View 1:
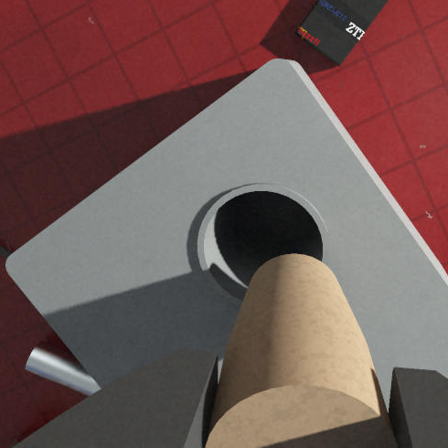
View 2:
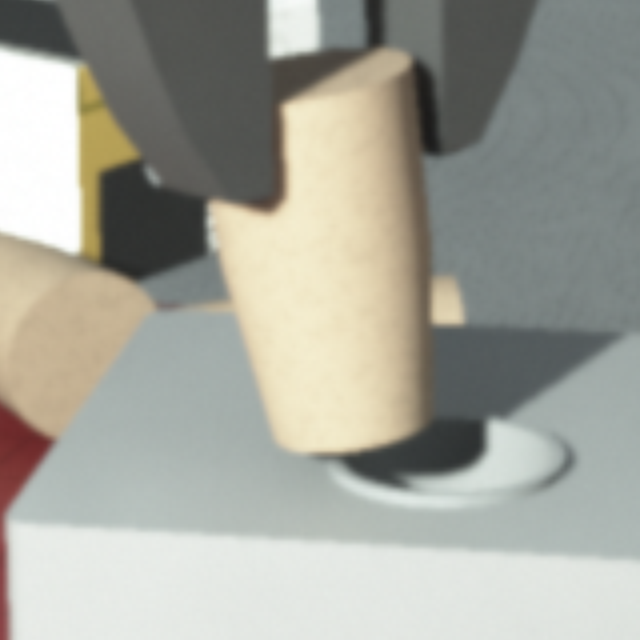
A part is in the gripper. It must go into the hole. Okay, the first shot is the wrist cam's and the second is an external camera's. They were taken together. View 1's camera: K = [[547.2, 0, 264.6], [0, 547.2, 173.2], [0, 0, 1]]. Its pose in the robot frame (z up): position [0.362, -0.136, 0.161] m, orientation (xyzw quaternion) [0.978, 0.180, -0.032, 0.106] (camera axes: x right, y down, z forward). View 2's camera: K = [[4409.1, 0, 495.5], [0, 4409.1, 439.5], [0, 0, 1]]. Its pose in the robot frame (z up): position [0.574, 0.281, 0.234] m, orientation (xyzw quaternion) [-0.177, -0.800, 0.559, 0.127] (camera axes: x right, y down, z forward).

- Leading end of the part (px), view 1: (293, 295)
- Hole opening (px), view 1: (262, 249)
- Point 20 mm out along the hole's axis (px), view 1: (251, 285)
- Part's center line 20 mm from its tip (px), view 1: (296, 354)
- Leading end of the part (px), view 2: (354, 425)
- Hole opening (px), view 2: (446, 454)
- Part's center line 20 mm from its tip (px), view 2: (329, 268)
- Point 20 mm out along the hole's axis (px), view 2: (447, 298)
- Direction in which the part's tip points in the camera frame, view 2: [0.14, 0.94, 0.30]
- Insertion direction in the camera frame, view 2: [-0.01, 0.94, 0.34]
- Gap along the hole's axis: 3.2 mm
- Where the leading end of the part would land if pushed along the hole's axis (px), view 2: (354, 450)
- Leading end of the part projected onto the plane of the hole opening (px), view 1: (294, 289)

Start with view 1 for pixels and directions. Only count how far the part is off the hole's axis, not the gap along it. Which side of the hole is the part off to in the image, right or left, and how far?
Right, 8.5 mm

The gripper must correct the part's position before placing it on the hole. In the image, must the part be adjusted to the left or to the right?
To the left

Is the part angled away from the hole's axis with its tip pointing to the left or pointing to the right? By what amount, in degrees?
5° left

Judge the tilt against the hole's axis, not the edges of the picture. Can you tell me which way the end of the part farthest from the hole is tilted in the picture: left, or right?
Right

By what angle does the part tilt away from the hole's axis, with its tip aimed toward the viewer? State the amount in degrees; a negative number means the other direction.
7

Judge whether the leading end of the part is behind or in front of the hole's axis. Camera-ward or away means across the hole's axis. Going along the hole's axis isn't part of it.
Behind

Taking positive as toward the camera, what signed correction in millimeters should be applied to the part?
+7.4 mm
